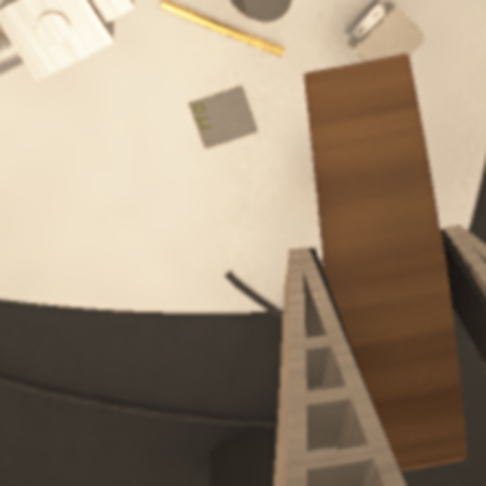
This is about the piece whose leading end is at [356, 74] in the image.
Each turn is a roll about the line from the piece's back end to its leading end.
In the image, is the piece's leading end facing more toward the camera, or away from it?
Away
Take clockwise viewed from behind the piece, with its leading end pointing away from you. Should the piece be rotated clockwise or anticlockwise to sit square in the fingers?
Clockwise
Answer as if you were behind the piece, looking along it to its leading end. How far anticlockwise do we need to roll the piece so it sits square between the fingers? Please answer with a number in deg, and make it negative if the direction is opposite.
-16.7
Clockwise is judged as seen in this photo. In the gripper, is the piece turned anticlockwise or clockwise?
Anticlockwise
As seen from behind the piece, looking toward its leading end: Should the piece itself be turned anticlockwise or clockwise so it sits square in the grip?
Clockwise
